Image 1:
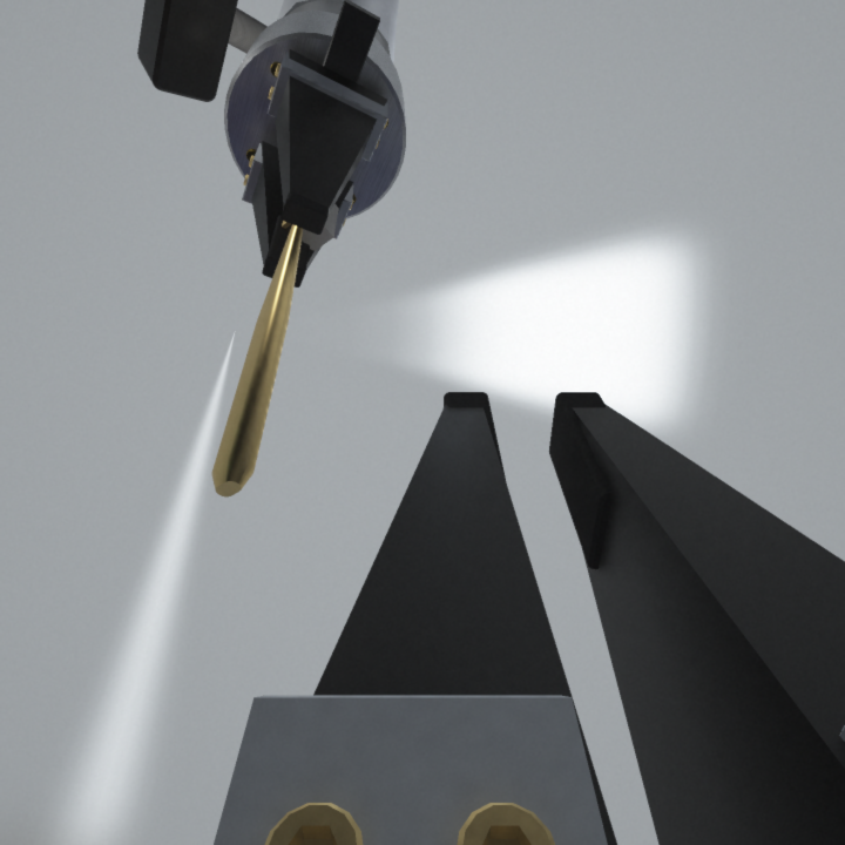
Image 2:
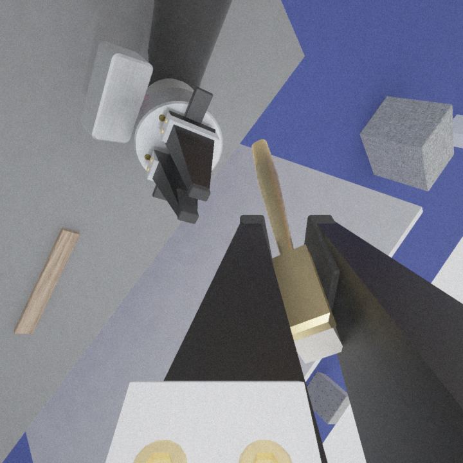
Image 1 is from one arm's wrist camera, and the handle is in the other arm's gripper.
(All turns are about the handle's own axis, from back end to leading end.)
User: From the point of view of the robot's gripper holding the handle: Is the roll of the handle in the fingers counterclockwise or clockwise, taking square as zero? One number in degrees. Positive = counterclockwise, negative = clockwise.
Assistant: 28
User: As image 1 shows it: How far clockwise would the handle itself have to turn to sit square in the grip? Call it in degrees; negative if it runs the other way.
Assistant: -28
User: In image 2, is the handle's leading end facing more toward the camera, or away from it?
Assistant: away
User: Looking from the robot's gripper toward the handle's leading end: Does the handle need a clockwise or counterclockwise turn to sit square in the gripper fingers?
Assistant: clockwise
